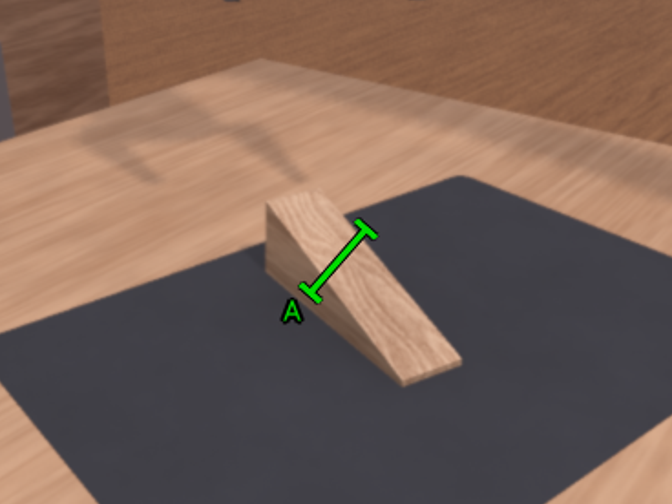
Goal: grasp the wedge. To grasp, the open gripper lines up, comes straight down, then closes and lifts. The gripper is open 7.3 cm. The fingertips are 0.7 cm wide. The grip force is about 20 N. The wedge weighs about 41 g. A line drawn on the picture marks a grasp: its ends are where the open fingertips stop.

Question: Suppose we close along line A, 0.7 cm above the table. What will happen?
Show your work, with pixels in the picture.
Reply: Open fingertips: (310, 292) and (366, 229)
Way in: a finger hits the wedge at (306, 254).
Answer: A finger hits the wedge on the way in.
